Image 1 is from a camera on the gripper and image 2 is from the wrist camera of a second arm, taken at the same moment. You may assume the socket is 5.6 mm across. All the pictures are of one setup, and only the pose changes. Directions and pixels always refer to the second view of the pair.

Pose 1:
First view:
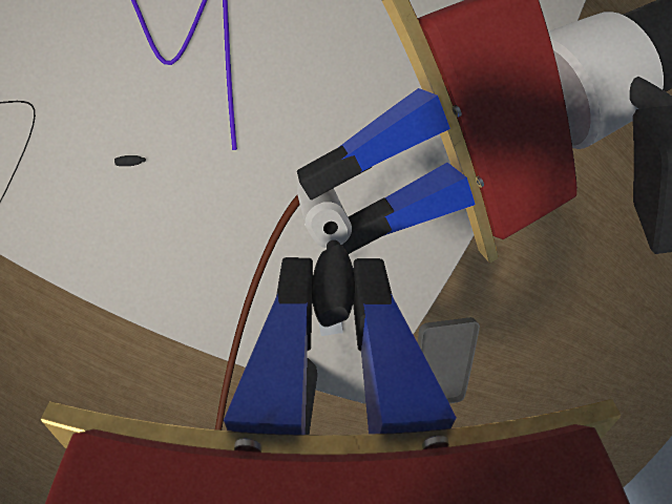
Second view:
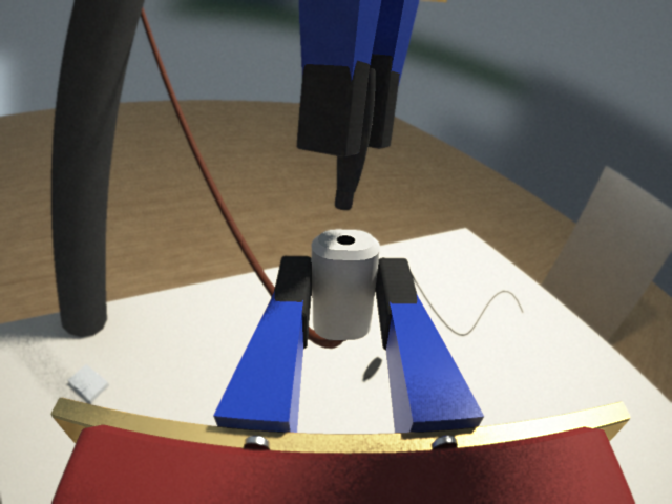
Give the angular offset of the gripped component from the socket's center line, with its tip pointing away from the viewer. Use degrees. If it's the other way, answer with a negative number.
-9
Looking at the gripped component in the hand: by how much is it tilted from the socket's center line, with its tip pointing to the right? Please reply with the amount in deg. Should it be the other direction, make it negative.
-6
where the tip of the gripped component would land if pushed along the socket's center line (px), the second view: [341, 237]
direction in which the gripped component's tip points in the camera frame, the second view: [-0.14, 0.90, 0.41]

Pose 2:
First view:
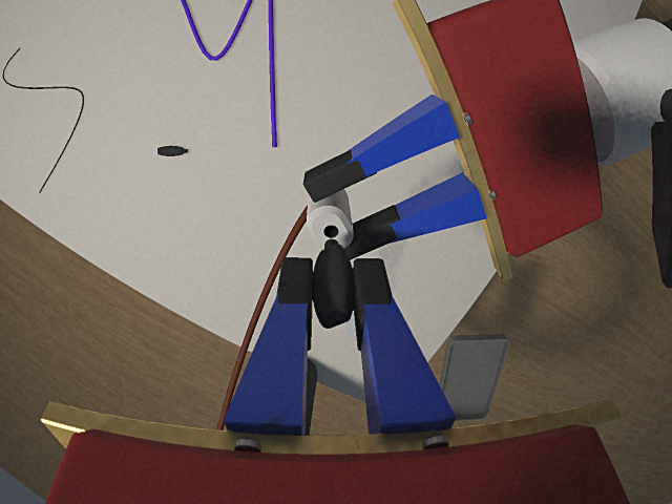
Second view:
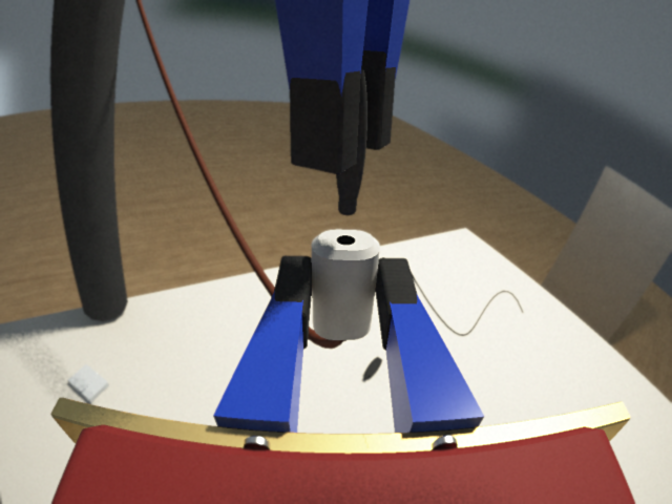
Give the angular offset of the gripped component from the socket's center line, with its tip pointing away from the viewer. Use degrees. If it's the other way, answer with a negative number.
0
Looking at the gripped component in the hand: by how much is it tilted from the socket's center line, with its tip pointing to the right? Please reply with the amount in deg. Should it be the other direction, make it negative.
0
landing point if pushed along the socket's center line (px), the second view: [345, 240]
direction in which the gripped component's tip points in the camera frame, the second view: [-0.02, 0.84, 0.55]

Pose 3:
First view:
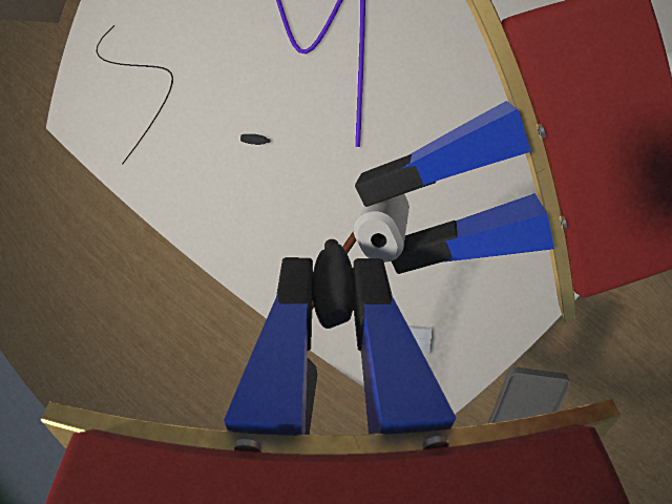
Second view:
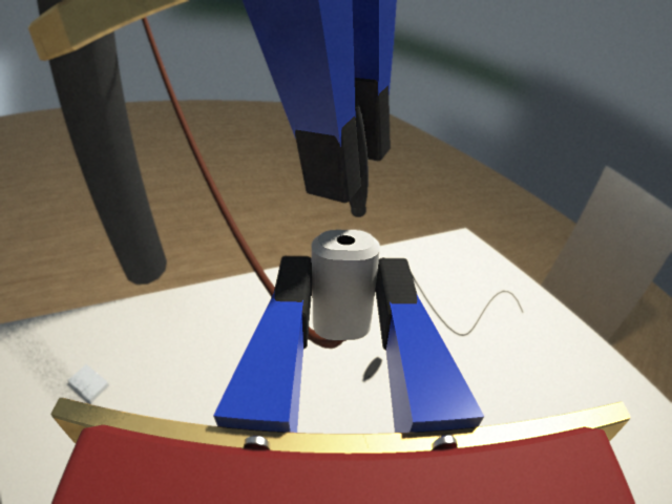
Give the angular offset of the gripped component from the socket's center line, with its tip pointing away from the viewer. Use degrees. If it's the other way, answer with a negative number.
14
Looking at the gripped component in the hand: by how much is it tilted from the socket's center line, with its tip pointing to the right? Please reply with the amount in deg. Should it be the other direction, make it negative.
7
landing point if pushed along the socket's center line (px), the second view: [358, 215]
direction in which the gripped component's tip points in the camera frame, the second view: [0.11, 0.68, 0.72]
